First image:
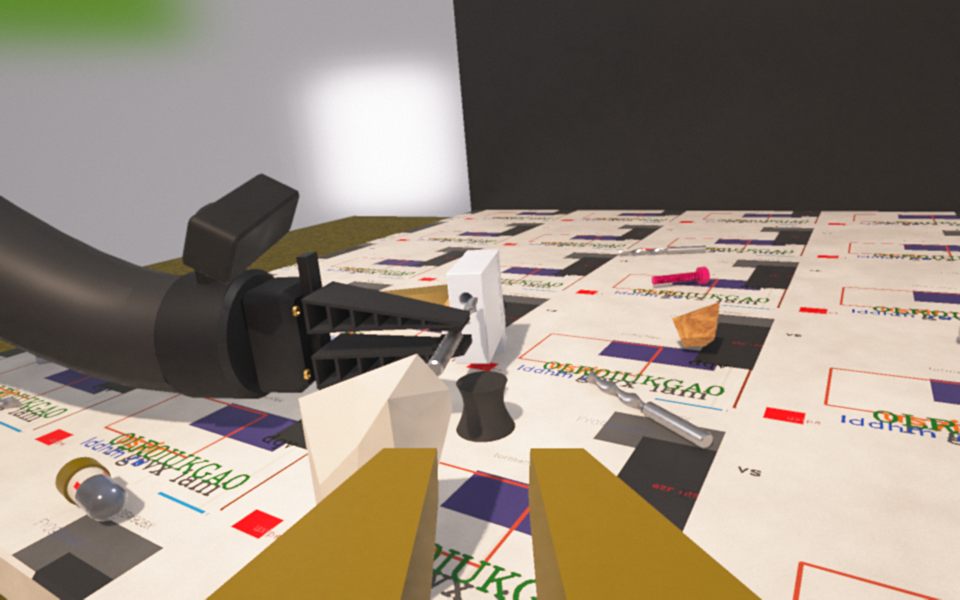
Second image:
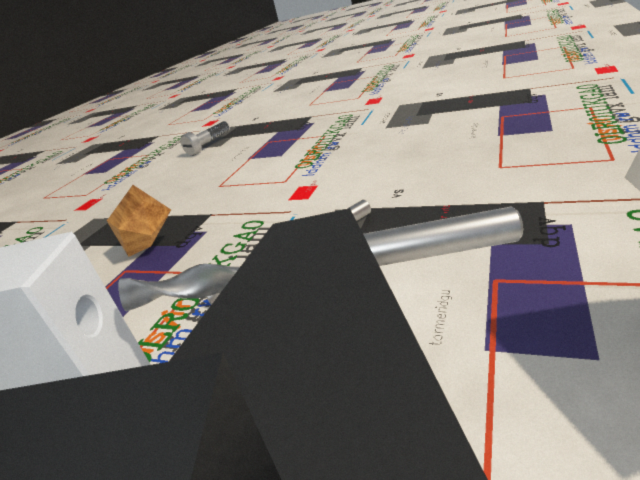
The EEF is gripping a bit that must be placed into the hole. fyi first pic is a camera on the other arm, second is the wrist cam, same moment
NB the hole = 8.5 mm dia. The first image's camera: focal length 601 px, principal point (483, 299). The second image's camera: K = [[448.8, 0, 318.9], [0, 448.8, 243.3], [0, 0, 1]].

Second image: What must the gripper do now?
Move the bit 3.1 mm toward the bottom of the picture and 5.1 mm nearer to the camera. Then push it straight in.

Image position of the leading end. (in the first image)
(474, 302)

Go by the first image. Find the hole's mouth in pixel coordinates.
(466, 299)

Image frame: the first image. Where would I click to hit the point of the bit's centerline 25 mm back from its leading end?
(465, 317)

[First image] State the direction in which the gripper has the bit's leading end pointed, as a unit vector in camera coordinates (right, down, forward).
[0.18, -0.32, 0.93]

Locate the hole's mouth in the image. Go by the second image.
(89, 315)

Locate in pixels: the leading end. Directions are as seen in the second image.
(123, 295)

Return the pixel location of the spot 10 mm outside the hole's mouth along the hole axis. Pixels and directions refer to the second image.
(131, 307)

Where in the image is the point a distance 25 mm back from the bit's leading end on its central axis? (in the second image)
(227, 276)

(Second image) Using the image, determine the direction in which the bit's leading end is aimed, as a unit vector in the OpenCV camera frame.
[-0.98, 0.18, 0.08]

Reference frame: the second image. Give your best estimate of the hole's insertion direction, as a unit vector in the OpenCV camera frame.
[-0.97, 0.20, 0.09]

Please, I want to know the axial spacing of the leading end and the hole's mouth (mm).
5.7 mm

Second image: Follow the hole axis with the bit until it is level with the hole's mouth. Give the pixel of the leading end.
(100, 299)

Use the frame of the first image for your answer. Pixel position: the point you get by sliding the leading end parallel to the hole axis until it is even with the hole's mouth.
(476, 299)
